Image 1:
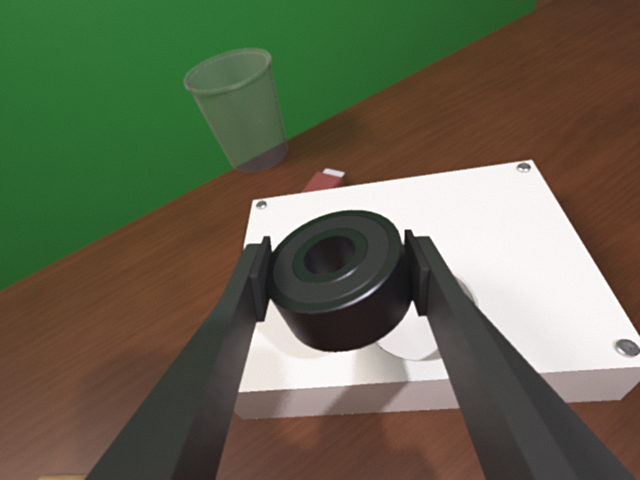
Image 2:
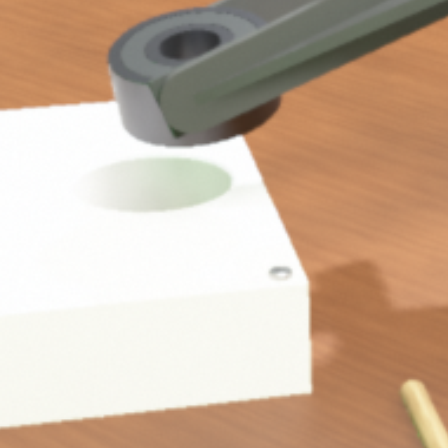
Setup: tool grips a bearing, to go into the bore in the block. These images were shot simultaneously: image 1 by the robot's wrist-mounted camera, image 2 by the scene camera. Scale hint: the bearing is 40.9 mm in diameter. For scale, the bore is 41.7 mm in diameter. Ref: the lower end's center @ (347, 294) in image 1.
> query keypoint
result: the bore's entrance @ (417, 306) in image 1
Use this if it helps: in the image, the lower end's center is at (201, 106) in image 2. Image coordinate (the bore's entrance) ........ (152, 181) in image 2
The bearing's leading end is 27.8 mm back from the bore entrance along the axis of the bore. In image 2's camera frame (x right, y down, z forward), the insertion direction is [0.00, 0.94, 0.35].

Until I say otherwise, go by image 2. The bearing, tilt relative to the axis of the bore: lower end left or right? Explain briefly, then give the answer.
Lower end at (201, 106)
10 mm back along its center line: (194, 71)
If it were straight, that would be at (199, 68)
The difference has a component of 4.9 px left
At about 4.06 px/mm, that's 4.9 / 4.06 = 1.2 mm
Its rear end leans asin(1.2 / 10) = 7° that way, so its lower end points right
Answer: Right
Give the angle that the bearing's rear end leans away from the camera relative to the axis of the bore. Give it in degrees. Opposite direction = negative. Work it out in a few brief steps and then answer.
If it were straight, the bearing would be seen about 71° from end-on
It's seen about 61° from end-on
Its rear end leans 71 - 61 = 10° towards the camera, so its lower end points away from the camera
Answer: -10
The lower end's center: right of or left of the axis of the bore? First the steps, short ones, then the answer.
Lower end at (201, 106), bore at (152, 181)
Gap along the axis ≈ 27.8 mm
Pushed straight in, it lands at (205, 209)
Its miss has a component of 51.2 px right
Scale that way ≈ 3.9 px/mm
Offset = 51.2 / 3.9 = 13.1 mm
Answer: Right
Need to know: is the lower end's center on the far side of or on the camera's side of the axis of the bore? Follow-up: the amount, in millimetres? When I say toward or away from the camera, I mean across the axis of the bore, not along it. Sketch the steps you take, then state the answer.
Image 2: lower end at (201, 106), bore at (152, 181)
Image 1: lower end at (347, 294), bore at (417, 306)
Let g be the gap along the axis, d the offset away from image 2's camera, and s the offset to the right in image 2
s ≈ 13.1 mm
In image 2 it looks 18.2 mm out along the axis: 0.93 g + 0.36 d = 18.2
In image 1 it looks -20.8 mm across the axis (right is positive): 1.0 d + 0.03 s = -20.8
Solving: g = 27.8 mm, d = -21.2 mm
Answer: Camera's side, 21.2 mm
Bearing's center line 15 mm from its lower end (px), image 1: (332, 260)
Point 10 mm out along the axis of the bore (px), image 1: (416, 290)
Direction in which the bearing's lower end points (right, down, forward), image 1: [0.34, 0.73, 0.59]
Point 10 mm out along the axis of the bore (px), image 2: (151, 146)
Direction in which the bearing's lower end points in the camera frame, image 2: [0.09, 0.86, 0.51]
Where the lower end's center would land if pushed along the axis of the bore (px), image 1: (358, 337)
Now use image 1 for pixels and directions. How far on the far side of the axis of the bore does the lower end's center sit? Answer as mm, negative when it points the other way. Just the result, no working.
-10.6
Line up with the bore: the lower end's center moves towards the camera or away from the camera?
Away
